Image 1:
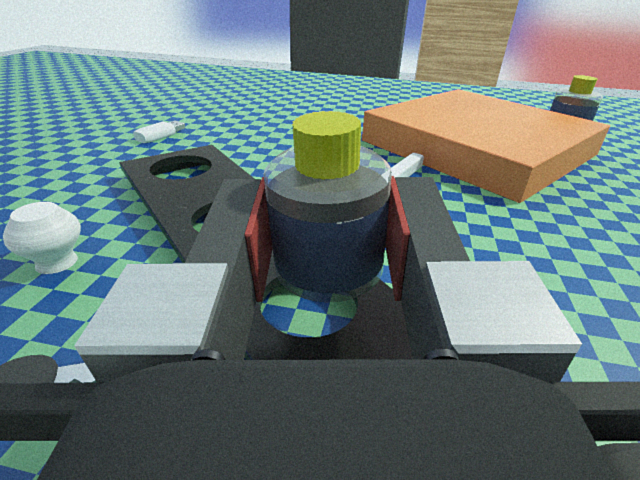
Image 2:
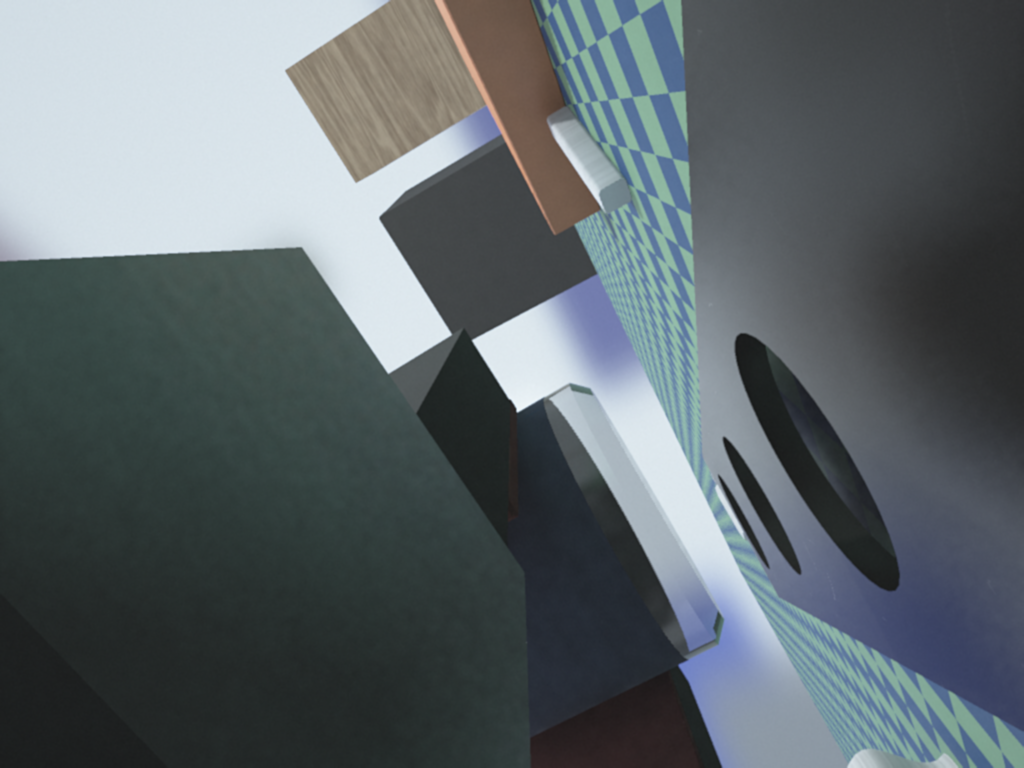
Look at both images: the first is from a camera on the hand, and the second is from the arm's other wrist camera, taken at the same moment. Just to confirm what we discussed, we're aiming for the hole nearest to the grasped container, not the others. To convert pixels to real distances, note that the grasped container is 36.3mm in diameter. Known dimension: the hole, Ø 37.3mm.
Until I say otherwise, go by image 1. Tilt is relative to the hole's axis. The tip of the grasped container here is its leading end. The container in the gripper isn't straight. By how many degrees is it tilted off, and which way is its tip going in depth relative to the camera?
3°, tip away from the camera
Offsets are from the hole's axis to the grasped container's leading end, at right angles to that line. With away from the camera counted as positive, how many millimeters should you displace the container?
5.9 mm
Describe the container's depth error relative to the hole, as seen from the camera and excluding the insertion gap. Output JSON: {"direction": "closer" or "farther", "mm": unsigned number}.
{"direction": "closer", "mm": 5.9}
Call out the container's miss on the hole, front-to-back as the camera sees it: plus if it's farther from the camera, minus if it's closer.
-5.9 mm
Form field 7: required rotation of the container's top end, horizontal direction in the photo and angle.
Right, 3°
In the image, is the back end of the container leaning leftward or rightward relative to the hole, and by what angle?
Leftward, 3°
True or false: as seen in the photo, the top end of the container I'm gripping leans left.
True
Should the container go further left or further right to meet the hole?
left
